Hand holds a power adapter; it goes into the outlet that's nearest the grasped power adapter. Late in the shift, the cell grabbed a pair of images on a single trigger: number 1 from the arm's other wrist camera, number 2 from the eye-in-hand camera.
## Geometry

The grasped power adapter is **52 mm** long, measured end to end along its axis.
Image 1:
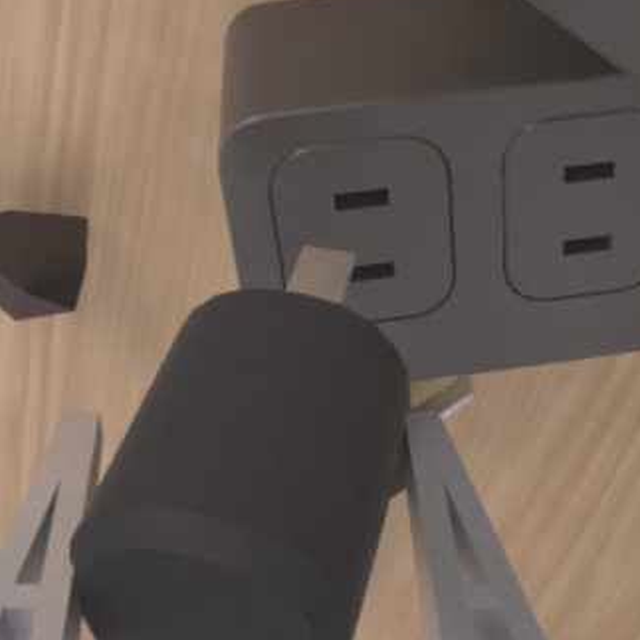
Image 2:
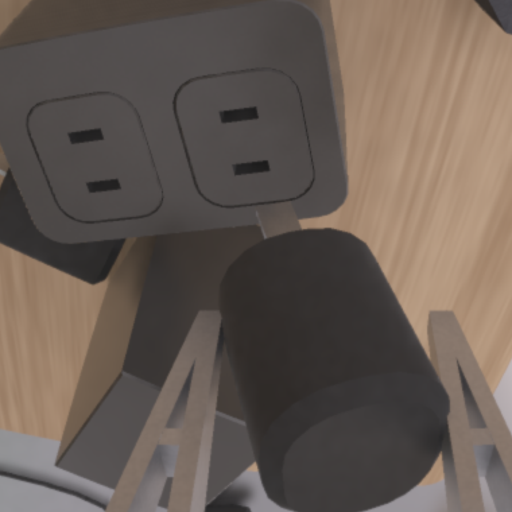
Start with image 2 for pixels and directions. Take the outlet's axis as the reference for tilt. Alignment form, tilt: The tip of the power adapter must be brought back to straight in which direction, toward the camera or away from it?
The tip must be brought back 4° toward the camera.

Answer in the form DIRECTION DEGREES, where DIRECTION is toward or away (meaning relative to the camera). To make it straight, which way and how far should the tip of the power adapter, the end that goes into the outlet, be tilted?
toward 4

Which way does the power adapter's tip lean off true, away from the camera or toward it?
Away

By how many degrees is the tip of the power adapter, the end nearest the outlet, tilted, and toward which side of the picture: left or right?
15° to the left

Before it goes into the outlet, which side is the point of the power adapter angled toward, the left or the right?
It's angled toward the left.

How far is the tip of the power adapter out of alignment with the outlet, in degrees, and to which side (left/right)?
15 degrees, left

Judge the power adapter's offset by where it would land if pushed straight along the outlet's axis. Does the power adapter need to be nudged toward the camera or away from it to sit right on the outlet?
Toward it

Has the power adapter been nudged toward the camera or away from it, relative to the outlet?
Away from it

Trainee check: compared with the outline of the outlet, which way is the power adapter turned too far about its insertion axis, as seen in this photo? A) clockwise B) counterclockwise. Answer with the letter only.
A

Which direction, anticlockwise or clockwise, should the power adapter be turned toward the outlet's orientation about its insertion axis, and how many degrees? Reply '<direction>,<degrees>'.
anticlockwise,8

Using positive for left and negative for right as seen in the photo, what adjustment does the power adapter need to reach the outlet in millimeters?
+7.7 mm
